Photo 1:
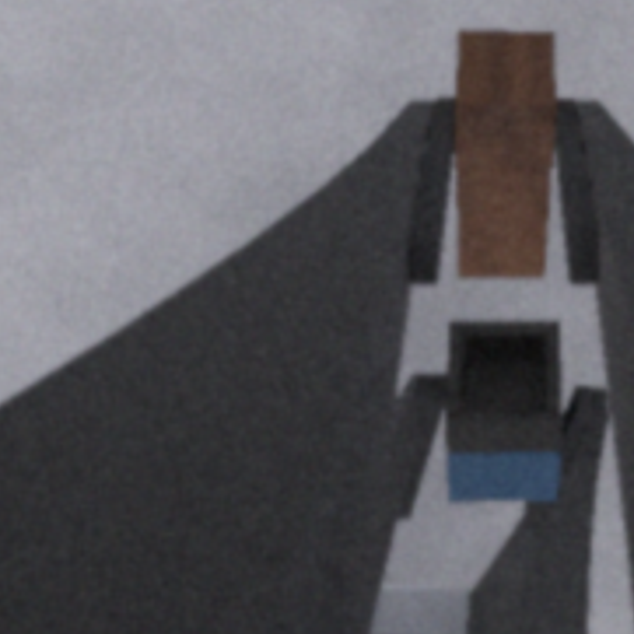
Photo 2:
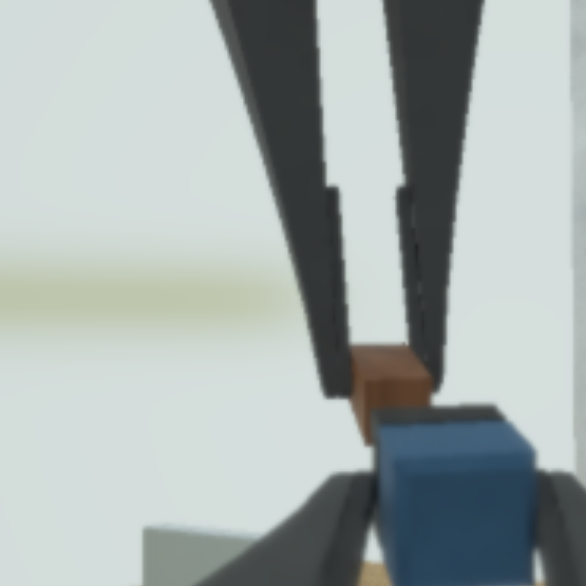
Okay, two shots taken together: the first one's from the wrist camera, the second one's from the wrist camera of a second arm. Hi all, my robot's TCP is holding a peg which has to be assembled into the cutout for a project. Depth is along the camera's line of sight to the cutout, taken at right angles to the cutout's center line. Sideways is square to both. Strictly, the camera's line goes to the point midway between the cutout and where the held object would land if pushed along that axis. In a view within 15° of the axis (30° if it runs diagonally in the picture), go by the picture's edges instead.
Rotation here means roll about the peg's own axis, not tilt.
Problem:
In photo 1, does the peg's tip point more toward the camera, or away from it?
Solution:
away
